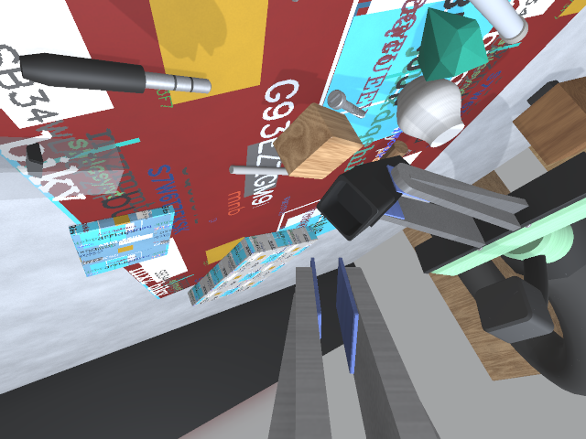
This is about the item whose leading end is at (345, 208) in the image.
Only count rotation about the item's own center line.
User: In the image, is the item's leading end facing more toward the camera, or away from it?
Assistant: toward
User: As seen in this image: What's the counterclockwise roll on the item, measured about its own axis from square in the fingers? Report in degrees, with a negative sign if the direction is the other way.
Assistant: 9
